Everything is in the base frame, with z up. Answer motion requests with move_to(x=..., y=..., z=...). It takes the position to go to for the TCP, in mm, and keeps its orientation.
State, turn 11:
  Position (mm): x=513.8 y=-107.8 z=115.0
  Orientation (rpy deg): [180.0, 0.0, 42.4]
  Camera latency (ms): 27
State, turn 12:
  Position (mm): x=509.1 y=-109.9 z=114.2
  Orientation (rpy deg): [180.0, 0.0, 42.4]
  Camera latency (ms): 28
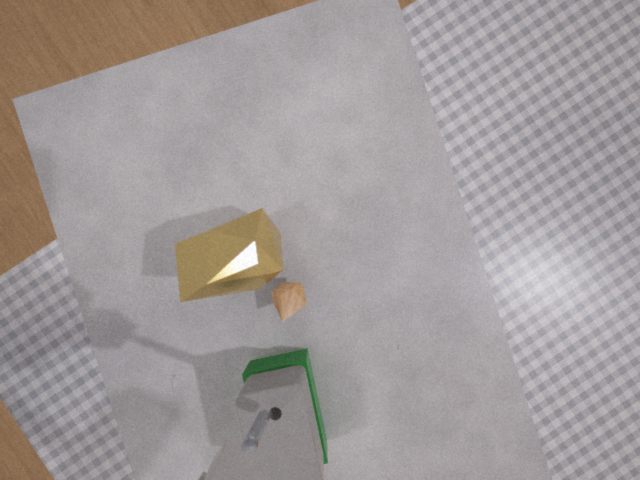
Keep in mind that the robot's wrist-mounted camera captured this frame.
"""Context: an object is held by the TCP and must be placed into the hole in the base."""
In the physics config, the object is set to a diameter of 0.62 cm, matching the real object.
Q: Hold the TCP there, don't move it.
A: move_to(x=509.1, y=-109.9, z=114.2)
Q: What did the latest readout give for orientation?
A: [180.0, 0.0, 42.4]
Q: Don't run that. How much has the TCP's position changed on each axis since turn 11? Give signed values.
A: x=-4.7 y=-2.1 z=-0.8
